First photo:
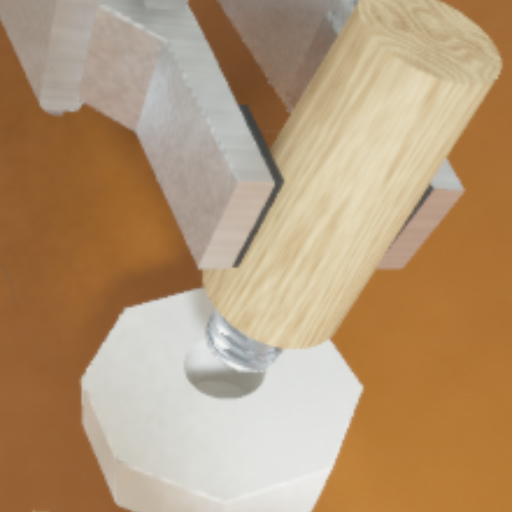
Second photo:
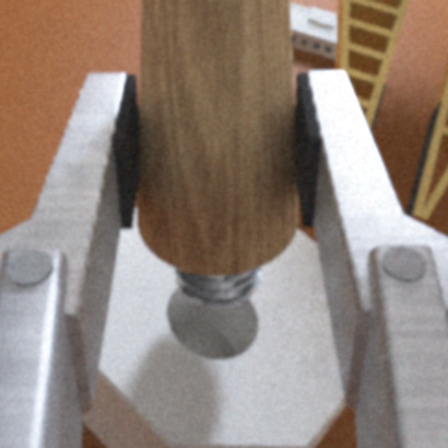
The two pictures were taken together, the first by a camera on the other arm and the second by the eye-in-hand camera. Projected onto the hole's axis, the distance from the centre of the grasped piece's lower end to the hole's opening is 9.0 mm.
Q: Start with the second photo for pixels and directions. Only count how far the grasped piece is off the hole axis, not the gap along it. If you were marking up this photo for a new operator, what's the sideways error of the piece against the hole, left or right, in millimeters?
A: Left, 1.7 mm
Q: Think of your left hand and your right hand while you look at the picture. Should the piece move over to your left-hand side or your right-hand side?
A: It should move over to the right-hand side.
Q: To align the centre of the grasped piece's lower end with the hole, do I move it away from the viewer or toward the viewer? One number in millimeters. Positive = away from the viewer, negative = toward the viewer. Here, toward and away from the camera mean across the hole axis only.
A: -1.6
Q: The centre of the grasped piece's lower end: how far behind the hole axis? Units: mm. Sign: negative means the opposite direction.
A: +1.6
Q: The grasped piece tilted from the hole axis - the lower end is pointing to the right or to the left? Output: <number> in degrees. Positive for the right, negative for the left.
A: +15
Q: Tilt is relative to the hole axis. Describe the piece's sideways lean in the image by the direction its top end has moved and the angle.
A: Left, 15°
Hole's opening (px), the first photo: (224, 366)
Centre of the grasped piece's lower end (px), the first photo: (240, 343)
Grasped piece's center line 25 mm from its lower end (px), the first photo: (299, 246)
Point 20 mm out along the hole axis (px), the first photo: (239, 296)
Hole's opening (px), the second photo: (213, 316)
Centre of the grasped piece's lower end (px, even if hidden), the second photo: (218, 276)
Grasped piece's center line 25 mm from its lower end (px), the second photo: (217, 166)
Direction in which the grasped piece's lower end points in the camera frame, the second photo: [0.00, 0.86, 0.51]
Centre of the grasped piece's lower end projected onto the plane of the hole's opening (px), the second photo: (206, 306)
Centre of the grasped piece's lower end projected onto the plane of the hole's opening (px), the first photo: (233, 372)
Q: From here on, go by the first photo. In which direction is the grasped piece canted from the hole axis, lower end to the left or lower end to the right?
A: Left
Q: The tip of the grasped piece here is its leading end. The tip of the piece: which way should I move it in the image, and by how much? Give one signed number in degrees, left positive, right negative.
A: -15°
